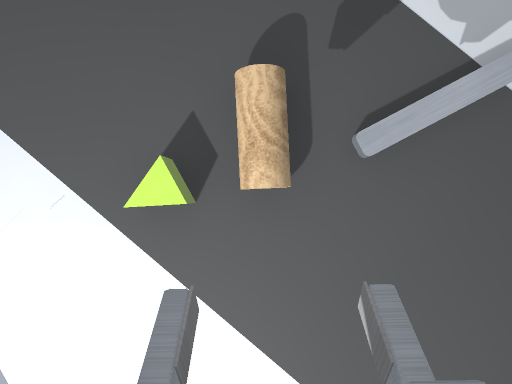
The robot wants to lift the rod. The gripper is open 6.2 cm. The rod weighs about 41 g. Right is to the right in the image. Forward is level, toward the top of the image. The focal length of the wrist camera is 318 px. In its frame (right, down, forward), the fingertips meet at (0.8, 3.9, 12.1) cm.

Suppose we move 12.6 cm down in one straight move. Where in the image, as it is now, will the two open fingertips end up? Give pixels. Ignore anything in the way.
(231, 244) and (311, 242)

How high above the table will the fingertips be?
-1.9 cm

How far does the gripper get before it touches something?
About 10.4 cm
